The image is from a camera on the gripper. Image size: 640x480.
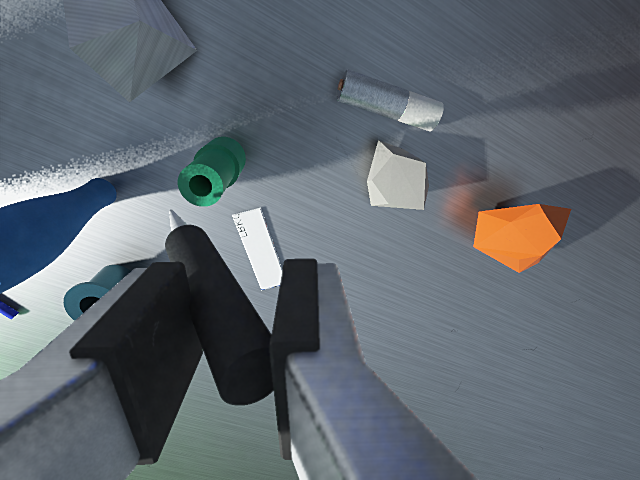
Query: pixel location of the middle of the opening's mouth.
[200, 185]

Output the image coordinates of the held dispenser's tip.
[171, 211]

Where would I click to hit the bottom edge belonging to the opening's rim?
[202, 196]

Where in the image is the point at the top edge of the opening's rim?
[198, 174]

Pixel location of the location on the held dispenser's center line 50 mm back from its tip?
[204, 277]

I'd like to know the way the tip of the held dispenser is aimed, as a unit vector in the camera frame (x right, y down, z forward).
[-0.52, -0.41, 0.76]

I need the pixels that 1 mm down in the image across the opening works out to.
2.6

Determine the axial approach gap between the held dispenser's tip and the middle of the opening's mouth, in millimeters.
7.7 mm

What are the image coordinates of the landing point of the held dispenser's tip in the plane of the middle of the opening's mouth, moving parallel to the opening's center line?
[177, 204]

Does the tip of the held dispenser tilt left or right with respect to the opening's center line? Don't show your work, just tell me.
left

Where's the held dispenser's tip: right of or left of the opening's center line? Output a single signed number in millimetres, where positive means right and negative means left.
-9.9

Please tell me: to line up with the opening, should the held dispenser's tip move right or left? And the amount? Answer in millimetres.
right, 9.9 mm

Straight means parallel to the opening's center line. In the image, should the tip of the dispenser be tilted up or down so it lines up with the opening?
down

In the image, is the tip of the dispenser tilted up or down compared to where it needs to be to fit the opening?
up

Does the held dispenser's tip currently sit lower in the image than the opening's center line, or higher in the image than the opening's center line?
lower

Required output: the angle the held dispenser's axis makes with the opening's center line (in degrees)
27 degrees
